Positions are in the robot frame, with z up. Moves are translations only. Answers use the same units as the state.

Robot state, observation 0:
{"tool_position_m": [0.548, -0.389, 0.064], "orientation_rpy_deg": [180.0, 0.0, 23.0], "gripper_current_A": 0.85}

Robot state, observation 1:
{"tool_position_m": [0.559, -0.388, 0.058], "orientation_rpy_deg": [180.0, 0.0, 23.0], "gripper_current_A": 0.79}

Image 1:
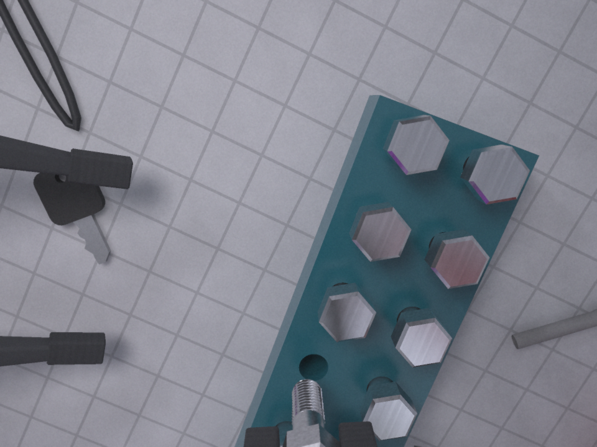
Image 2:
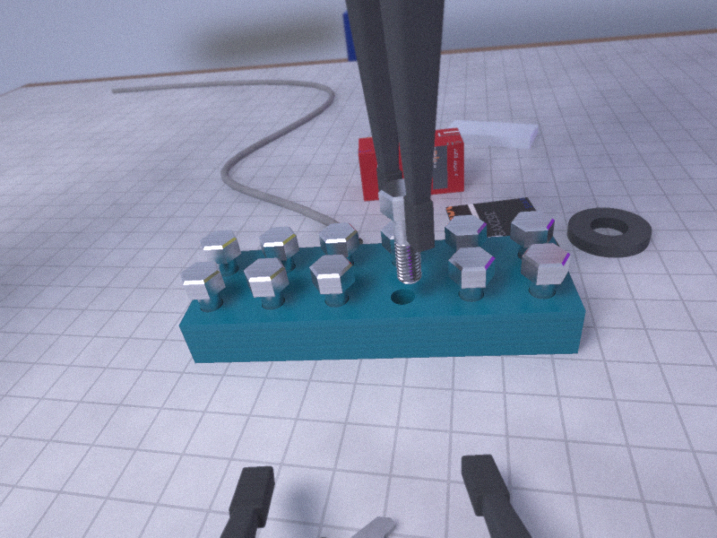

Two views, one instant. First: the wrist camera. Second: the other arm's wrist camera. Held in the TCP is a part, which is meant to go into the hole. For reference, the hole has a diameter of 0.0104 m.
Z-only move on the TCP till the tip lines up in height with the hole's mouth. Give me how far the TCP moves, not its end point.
[0.000, 0.000, -0.011]
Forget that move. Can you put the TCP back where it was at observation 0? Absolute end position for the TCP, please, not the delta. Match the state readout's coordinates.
[0.548, -0.389, 0.064]
